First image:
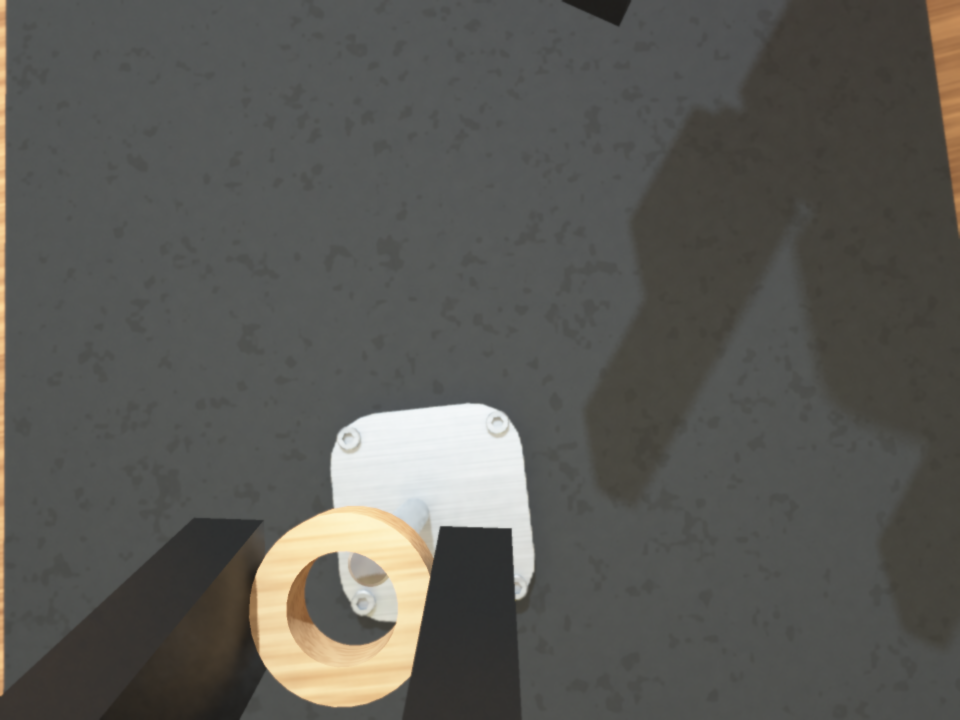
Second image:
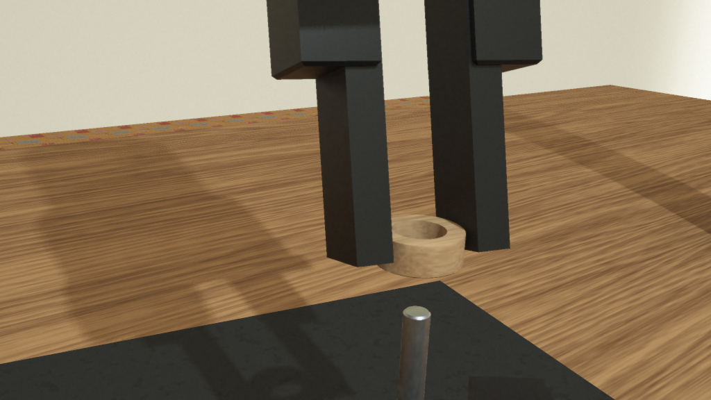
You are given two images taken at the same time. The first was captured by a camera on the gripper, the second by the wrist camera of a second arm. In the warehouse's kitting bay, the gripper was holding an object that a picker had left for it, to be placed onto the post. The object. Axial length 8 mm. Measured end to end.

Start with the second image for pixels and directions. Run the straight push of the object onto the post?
Yes. It's lined up and straight, so push it straight on.
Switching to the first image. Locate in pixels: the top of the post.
(370, 563)
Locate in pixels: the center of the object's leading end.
(355, 592)
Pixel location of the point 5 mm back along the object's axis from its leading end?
(347, 601)
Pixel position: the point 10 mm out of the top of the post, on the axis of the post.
(357, 577)
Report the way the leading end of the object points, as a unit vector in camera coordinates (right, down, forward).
[0.03, 0.10, 0.99]
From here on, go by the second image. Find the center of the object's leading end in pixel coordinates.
(417, 260)
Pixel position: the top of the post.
(416, 311)
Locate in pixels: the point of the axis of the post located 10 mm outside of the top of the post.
(419, 276)
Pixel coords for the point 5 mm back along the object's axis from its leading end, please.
(418, 241)
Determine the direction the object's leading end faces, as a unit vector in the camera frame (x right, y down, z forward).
[-0.04, 0.95, 0.30]
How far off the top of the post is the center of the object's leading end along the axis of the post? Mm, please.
14.2 mm
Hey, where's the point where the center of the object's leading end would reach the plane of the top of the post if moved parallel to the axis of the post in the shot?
(413, 309)
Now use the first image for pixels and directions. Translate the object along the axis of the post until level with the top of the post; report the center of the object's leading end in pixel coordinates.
(373, 570)
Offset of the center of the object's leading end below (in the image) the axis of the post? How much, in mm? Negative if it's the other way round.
1.0
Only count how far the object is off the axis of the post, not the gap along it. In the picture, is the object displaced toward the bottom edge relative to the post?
Yes
